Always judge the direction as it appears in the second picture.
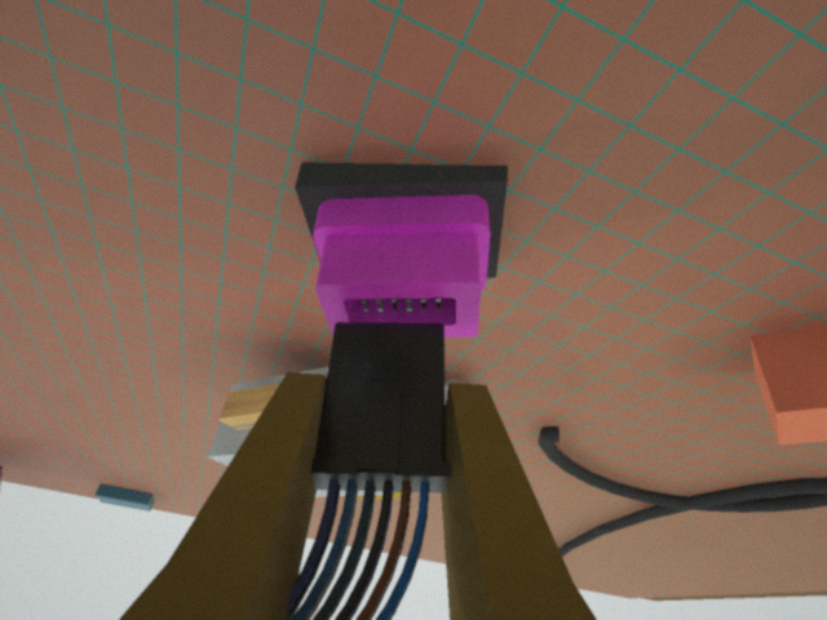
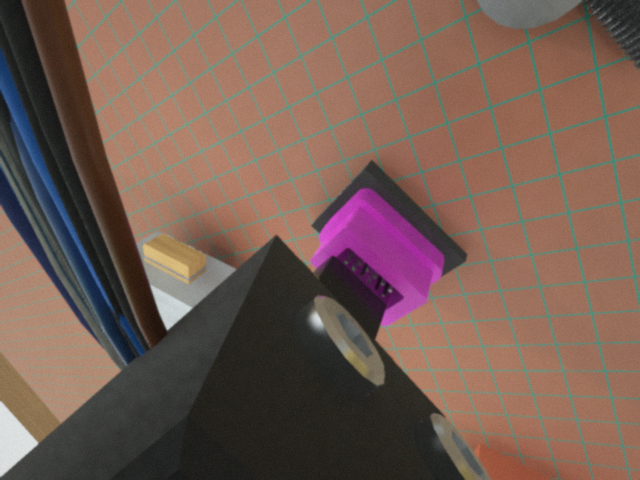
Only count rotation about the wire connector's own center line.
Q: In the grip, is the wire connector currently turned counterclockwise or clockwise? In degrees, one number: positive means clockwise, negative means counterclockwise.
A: -6
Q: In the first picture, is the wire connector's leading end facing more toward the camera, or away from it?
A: Away
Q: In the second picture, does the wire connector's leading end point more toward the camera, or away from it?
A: Away
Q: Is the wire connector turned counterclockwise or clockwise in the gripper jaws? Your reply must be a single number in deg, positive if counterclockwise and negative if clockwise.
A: 6
